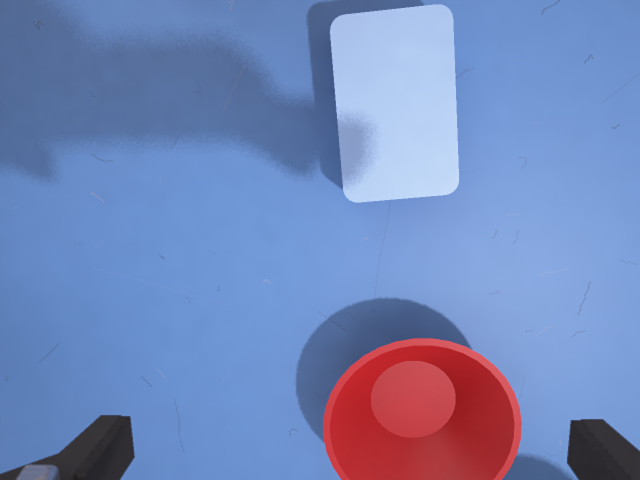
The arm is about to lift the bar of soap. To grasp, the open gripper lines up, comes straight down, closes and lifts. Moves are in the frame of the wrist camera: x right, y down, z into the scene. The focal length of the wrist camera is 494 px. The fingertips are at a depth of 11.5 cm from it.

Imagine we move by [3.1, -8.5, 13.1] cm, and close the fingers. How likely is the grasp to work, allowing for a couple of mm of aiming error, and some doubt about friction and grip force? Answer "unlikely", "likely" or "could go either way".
likely

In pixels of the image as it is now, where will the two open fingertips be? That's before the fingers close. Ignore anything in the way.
[292, 164] and [497, 161]

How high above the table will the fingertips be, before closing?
0.6 cm

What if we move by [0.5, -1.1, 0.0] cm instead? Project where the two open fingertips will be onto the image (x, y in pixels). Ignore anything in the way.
[155, 390] and [590, 392]

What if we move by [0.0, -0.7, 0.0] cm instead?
[133, 406] and [567, 409]

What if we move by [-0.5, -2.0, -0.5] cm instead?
[102, 357] and [554, 359]

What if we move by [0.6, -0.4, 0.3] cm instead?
[162, 415] and [587, 419]

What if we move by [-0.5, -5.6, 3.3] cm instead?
[159, 210] and [495, 206]

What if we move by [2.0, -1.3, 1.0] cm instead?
[223, 372] and [627, 374]

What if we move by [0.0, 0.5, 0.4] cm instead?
[140, 450] and [558, 455]
